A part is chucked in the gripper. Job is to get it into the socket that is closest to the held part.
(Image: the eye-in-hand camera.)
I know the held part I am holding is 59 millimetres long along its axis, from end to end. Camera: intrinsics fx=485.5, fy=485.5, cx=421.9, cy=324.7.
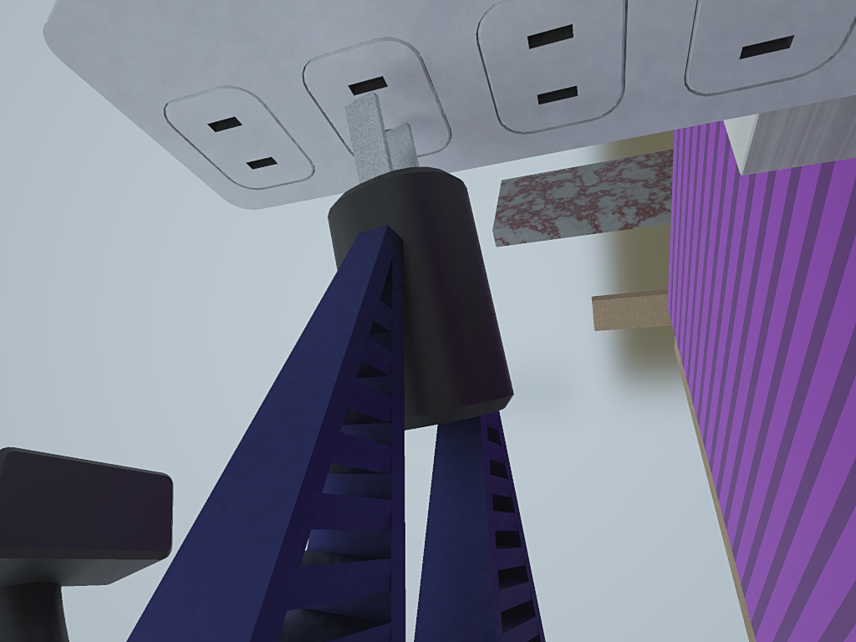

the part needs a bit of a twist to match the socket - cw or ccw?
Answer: cw

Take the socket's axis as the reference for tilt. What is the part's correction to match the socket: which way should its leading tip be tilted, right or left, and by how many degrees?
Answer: Right, 16 degrees

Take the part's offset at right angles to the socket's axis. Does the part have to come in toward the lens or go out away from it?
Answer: out

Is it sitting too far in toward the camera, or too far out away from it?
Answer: Too far in toward the camera

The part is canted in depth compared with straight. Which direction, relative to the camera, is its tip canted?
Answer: Toward the camera
